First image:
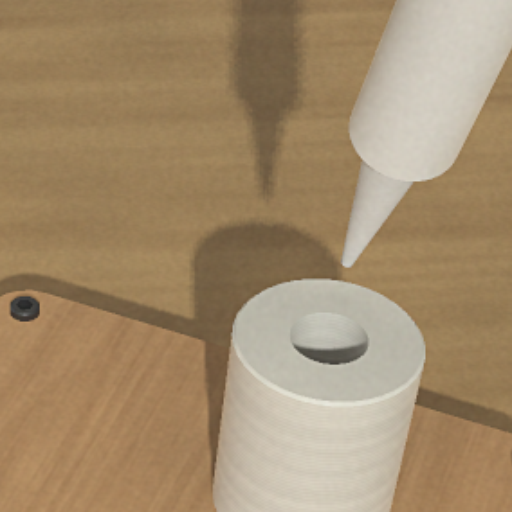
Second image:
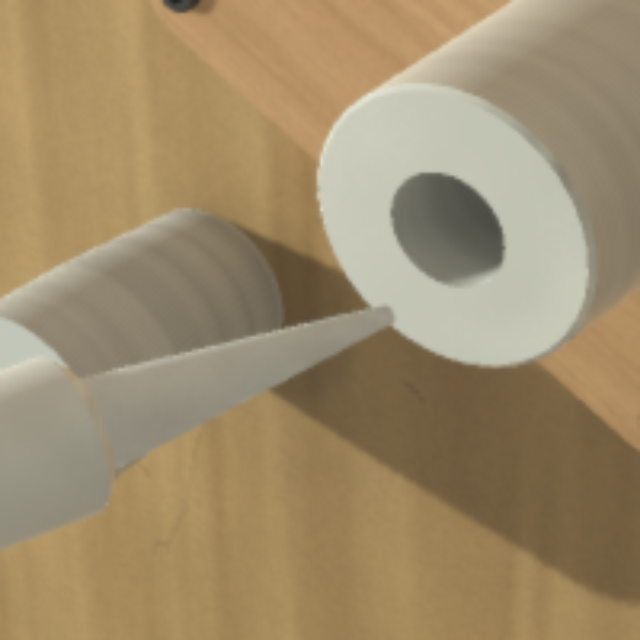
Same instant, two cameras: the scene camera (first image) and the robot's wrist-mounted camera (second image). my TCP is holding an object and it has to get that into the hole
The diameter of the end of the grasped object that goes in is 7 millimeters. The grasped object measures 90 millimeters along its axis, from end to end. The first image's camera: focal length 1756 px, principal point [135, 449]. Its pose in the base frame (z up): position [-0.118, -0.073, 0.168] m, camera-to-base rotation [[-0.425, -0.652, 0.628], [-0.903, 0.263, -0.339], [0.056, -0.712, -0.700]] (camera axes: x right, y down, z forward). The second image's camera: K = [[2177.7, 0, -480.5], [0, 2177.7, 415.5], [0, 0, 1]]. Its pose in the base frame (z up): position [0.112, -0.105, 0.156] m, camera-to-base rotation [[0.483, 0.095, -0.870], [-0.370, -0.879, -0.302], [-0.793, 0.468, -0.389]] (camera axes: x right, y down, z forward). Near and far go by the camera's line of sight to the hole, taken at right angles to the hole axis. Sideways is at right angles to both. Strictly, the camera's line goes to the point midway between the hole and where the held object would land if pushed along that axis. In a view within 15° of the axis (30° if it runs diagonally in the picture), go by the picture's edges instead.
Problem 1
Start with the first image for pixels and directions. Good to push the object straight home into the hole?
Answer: No. Swing the object's tail end 8.0° left and 18.5° to the far side, pivoting on its leading end. Move the object 2.4 mm to the near side. Then push it straight in.
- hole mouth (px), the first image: [329, 338]
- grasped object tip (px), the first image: [347, 261]
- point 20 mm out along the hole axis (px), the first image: [354, 197]
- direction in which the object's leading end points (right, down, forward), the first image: [-0.13, 0.43, 0.89]
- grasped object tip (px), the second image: [388, 314]
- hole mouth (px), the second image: [446, 230]
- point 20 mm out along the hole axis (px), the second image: [261, 359]
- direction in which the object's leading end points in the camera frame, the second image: [0.93, -0.34, 0.10]
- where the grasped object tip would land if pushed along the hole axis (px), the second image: [473, 254]
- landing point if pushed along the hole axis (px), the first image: [335, 325]

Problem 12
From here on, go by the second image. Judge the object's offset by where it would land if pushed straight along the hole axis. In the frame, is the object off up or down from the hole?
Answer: down

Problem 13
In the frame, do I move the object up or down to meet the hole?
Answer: up

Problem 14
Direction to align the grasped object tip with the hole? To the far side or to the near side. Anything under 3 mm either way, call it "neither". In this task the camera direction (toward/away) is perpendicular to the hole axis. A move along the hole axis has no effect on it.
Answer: neither
